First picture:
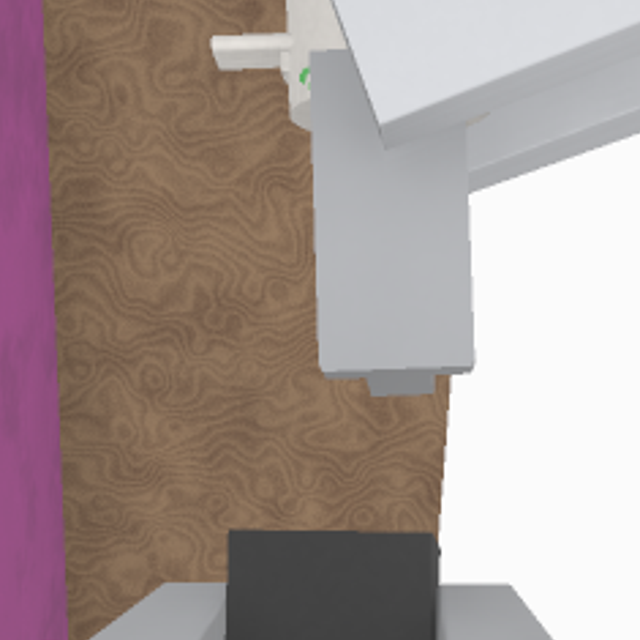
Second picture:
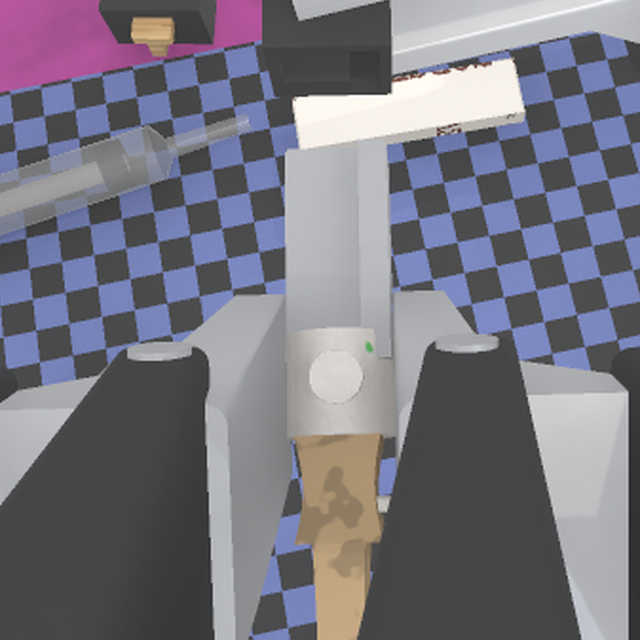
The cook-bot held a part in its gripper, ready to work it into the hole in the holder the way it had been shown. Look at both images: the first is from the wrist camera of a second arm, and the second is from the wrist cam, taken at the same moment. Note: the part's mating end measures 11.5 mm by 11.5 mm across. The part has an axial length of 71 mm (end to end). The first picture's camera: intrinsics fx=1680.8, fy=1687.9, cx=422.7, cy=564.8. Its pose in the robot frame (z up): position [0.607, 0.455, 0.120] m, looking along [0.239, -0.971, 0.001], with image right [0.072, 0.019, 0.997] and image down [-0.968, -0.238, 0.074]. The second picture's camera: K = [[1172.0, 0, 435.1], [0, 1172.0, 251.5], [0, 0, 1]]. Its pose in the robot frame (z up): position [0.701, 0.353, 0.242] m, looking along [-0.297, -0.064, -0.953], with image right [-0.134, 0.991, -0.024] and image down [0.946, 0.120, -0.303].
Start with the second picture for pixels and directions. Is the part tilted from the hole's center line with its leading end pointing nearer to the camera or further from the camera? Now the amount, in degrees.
Nearer, 3.1°

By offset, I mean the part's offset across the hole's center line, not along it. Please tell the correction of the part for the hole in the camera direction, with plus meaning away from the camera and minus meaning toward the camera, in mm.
+4 mm

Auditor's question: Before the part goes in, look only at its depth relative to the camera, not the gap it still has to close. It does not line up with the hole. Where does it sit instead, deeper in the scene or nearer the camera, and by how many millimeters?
Nearer the camera, 4 mm

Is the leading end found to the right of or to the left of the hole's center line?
Right

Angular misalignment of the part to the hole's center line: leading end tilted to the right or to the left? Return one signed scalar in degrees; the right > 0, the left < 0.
0.3

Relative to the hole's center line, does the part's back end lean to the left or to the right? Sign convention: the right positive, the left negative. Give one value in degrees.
-0.3
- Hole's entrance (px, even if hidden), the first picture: [340, 539]
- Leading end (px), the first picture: [399, 382]
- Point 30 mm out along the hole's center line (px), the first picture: [348, 157]
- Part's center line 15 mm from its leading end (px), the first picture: [393, 191]
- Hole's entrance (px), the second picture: [330, 72]
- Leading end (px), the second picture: [337, 154]
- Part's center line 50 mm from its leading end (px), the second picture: [344, 604]
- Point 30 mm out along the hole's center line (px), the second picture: [335, 314]
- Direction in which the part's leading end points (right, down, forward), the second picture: [-0.03, -0.98, 0.20]
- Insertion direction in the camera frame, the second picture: [-0.04, -0.97, 0.25]
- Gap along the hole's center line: 12 mm
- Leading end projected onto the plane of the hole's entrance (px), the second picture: [335, 57]
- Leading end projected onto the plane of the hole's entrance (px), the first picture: [396, 539]
